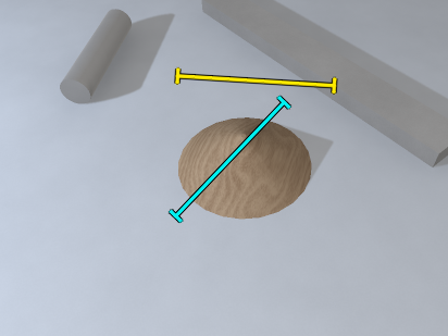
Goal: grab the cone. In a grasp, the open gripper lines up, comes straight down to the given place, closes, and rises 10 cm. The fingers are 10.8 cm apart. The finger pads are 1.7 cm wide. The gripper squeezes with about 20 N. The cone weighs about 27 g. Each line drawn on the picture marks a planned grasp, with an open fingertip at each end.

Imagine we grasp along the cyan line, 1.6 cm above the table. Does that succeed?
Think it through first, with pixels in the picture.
Open fingertips: [175, 216] and [284, 102]
Way in: clear.
The fingers overlap it by 0.9 cm from their tips.
They meet a corner or a slope.
That's too steep for friction to hold.
Answer: No.
